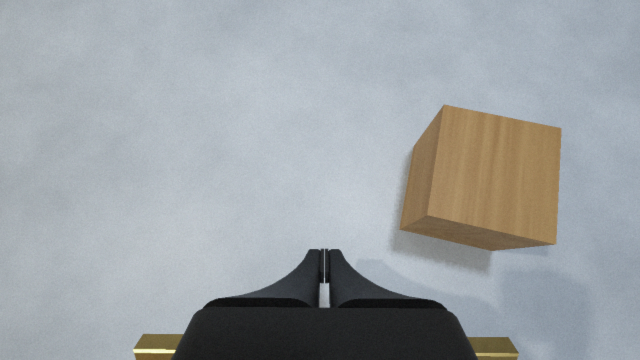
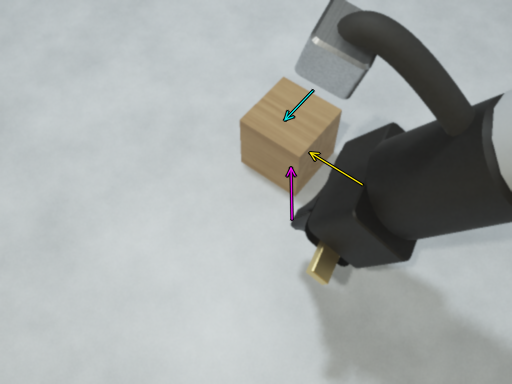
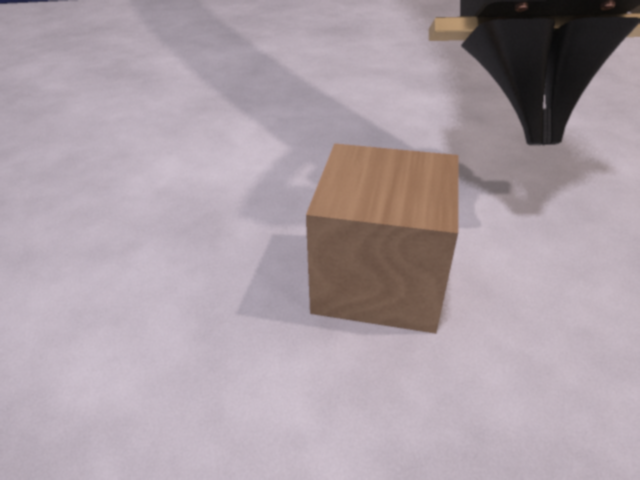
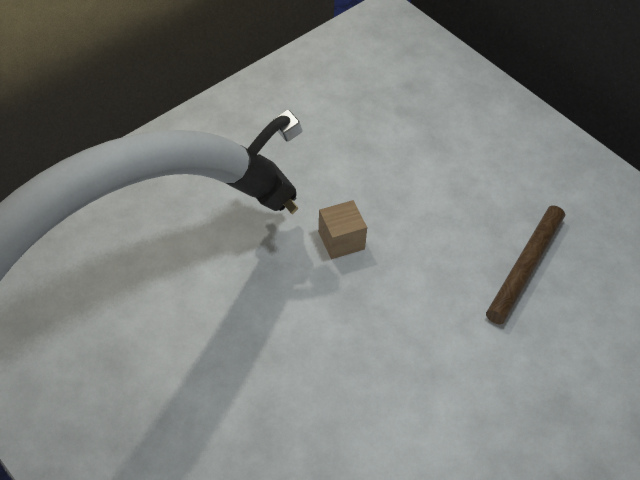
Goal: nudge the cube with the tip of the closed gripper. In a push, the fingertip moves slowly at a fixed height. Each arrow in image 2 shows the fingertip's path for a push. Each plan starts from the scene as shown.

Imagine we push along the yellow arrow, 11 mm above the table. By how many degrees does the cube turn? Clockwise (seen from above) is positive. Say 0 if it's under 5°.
-11

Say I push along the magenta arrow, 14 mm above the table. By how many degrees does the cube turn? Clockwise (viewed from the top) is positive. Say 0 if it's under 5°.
-6
